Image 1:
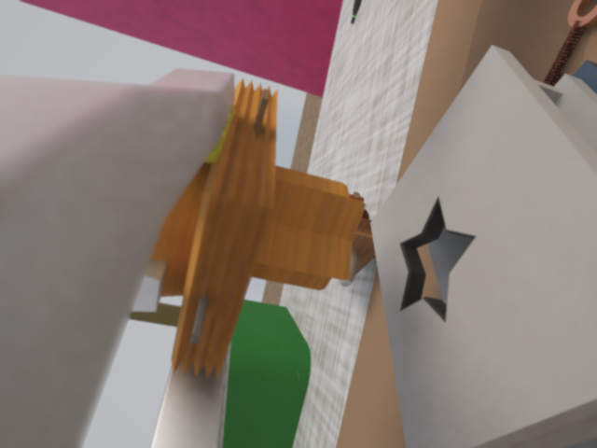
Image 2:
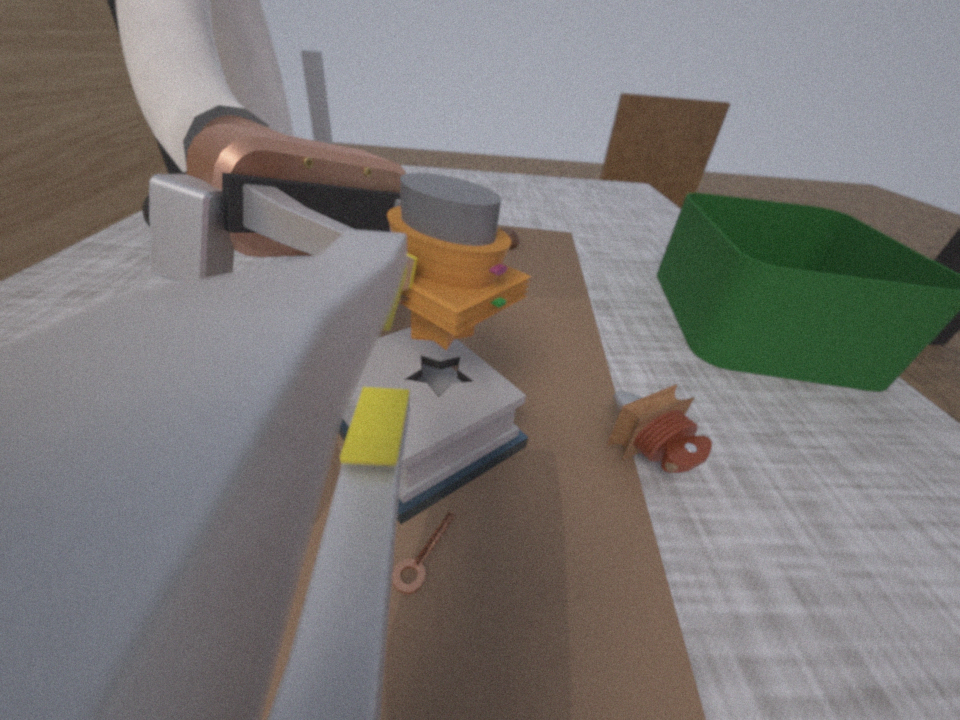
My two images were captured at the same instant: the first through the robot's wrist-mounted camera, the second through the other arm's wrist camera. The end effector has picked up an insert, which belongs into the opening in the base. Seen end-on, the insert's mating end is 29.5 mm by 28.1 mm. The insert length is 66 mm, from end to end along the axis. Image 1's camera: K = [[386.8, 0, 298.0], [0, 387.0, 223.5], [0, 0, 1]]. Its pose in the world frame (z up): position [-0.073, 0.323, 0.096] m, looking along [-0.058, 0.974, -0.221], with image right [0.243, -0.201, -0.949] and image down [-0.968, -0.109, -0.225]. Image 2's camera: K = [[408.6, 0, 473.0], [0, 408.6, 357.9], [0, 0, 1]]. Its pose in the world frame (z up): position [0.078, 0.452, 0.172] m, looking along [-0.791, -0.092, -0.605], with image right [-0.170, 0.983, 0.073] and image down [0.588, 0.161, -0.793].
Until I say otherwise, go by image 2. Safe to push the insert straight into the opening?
No. Roll the insert 11 degrees clockwise, as seen from its back end. Then push it straight in.
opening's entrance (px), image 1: [428, 261]
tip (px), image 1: [341, 238]
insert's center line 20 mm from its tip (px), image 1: [265, 221]
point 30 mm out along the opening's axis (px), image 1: [324, 236]
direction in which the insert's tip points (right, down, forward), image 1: [0.95, 0.22, 0.20]
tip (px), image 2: [441, 332]
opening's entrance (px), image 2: [439, 373]
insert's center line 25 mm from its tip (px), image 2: [443, 284]
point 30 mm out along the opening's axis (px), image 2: [441, 323]
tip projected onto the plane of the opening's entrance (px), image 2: [439, 373]
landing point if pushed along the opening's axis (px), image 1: [428, 259]
